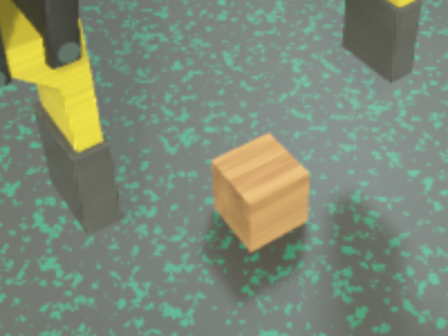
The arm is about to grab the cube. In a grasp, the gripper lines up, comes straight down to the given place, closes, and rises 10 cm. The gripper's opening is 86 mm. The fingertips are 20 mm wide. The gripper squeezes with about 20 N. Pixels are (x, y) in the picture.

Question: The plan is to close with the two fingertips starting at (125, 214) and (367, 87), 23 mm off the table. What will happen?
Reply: The fingers miss it, and close on air.
